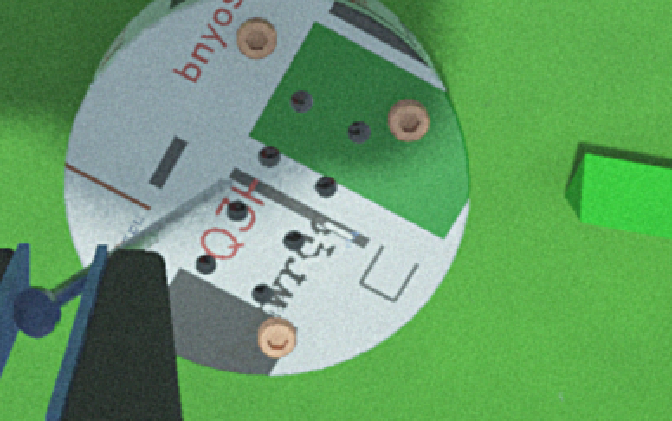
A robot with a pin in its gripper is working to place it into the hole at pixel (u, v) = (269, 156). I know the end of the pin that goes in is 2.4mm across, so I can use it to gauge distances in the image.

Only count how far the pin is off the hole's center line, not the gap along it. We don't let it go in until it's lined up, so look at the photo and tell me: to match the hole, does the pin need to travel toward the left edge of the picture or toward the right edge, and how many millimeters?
Toward the right edge, 5.8 mm
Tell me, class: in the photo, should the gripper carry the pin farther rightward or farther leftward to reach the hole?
It should carry it farther rightward.
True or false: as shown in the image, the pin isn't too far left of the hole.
False
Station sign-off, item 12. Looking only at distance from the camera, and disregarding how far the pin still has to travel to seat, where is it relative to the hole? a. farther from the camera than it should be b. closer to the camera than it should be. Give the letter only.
b
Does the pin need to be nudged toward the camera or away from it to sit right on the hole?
Away from it
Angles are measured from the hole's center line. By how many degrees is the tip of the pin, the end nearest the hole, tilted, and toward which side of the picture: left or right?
20.2° to the right
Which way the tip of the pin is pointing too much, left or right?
It points too much to the right.
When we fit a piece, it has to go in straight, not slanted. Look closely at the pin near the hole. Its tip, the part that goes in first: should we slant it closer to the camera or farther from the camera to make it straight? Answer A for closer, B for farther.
A
